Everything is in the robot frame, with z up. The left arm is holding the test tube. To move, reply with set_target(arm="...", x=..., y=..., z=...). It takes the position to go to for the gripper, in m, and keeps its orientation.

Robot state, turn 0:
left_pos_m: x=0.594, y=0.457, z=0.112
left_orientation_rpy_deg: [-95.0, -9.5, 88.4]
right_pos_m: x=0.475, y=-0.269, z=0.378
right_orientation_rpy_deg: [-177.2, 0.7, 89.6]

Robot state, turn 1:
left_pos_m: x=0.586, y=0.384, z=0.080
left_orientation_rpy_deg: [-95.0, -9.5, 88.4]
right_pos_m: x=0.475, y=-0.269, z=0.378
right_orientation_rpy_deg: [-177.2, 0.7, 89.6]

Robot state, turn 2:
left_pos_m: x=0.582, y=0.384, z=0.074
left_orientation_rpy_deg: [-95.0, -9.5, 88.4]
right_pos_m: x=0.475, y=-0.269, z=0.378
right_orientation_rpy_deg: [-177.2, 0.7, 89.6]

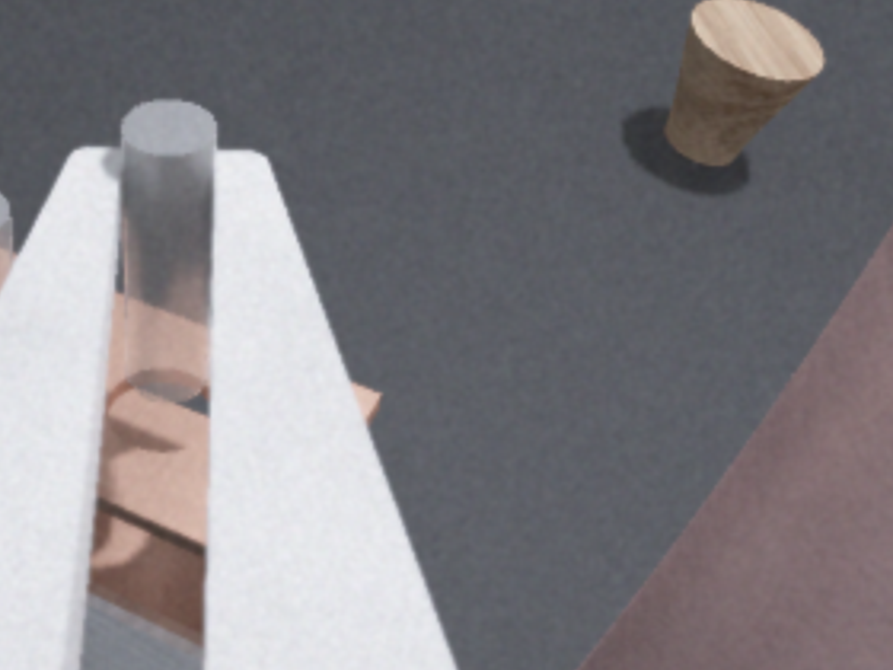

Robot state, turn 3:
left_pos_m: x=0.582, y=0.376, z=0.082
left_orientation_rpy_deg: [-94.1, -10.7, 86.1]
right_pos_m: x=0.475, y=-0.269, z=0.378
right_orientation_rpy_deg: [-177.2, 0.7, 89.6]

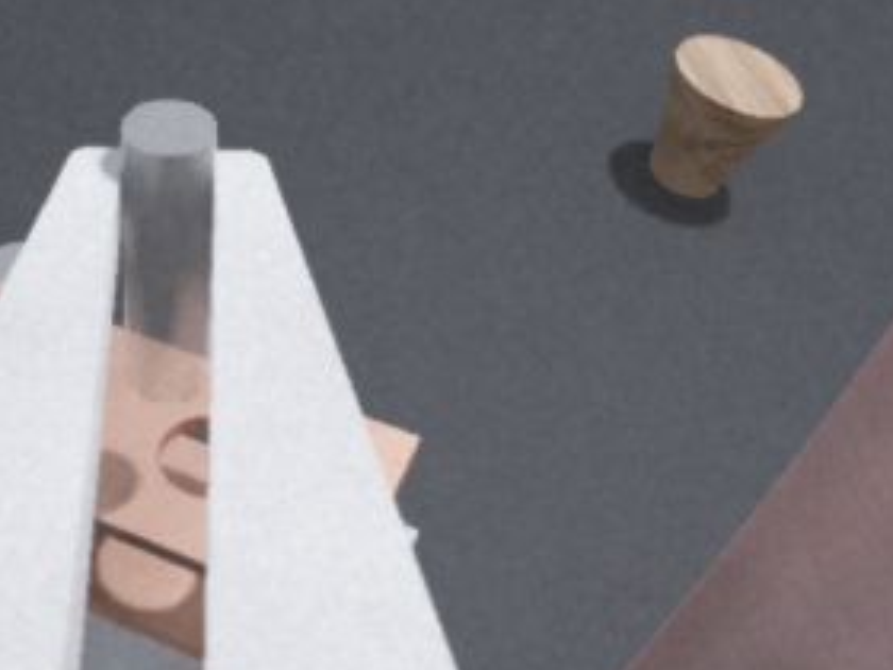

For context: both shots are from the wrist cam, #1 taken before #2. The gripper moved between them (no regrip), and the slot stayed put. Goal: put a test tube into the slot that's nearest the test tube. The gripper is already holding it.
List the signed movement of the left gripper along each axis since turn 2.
x=0.000, y=-0.008, z=0.008
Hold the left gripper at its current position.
set_target(arm="left", x=0.582, y=0.376, z=0.082)
